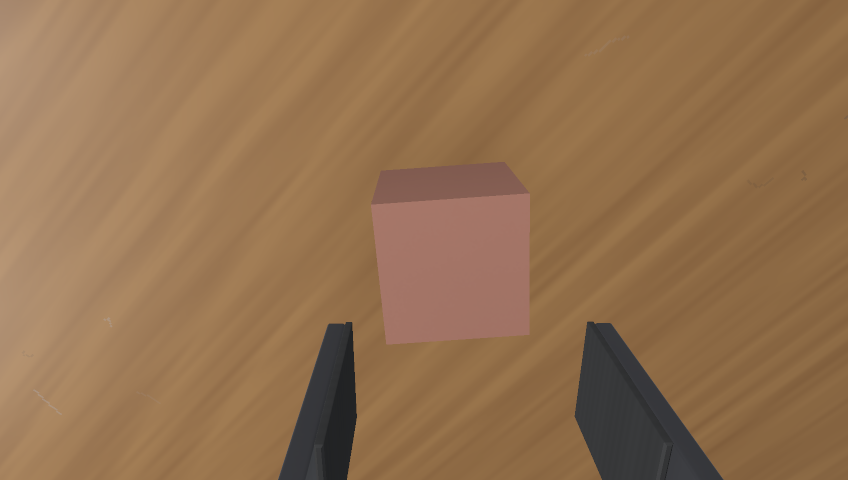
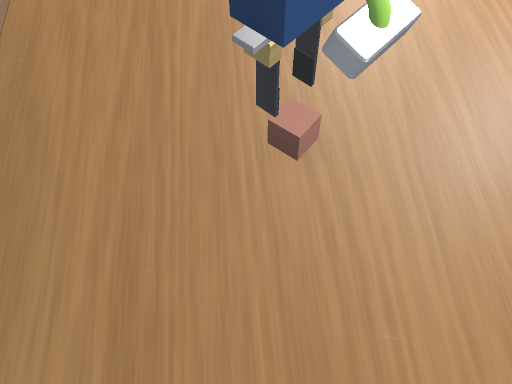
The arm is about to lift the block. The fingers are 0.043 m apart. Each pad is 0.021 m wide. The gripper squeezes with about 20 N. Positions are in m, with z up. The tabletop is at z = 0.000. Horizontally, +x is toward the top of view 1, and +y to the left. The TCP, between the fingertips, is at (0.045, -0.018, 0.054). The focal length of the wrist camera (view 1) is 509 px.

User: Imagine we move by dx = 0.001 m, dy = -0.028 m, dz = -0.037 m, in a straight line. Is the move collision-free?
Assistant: No.

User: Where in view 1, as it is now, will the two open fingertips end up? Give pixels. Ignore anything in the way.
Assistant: (478, 281) and (644, 281)
